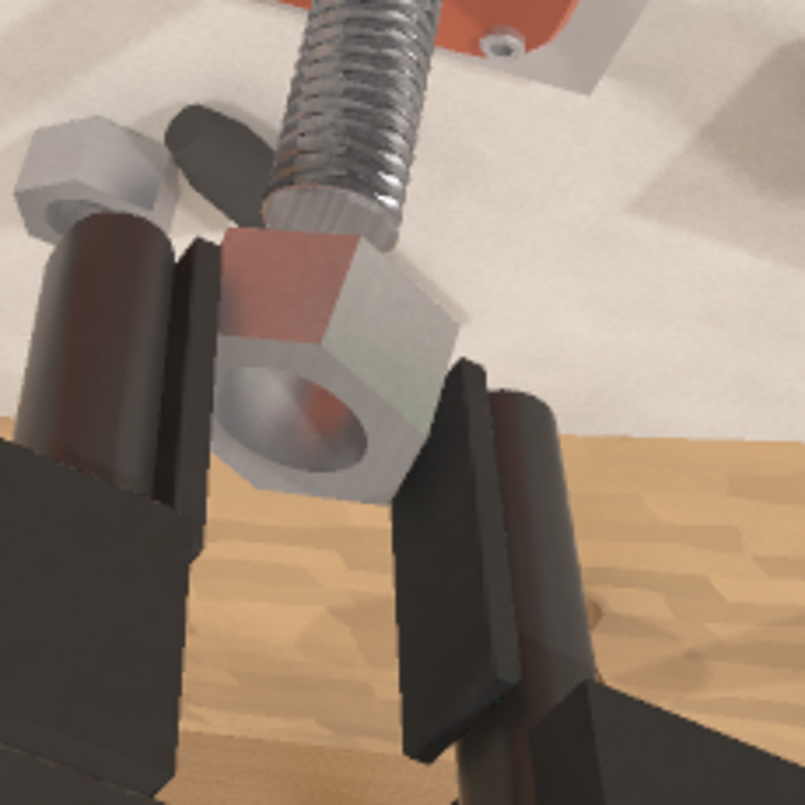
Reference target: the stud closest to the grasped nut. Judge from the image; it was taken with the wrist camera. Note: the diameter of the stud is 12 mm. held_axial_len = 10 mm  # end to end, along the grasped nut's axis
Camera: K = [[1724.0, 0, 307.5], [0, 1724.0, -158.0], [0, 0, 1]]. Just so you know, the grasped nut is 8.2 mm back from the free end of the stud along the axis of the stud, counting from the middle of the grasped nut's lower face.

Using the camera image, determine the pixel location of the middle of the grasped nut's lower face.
[327, 311]

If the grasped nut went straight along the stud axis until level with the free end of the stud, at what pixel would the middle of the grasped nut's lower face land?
[346, 219]

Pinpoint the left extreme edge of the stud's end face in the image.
[261, 213]

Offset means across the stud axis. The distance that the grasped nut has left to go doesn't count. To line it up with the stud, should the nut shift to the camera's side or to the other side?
the other side

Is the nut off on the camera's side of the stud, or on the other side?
the camera's side

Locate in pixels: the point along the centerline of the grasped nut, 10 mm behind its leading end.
[287, 418]

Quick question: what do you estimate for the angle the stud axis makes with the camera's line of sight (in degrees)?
61

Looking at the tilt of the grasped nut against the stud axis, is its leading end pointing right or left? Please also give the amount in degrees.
8° right

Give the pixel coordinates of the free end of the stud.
[328, 229]

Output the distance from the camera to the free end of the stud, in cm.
14.6 cm

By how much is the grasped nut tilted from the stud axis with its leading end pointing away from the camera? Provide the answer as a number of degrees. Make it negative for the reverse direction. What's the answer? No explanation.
8

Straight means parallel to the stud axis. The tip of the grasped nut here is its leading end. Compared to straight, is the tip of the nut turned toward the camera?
No

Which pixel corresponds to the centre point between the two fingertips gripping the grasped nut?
[307, 343]

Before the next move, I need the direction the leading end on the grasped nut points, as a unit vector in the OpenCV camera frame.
[0.31, -0.60, 0.74]

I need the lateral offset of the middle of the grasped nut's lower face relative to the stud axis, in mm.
2.5
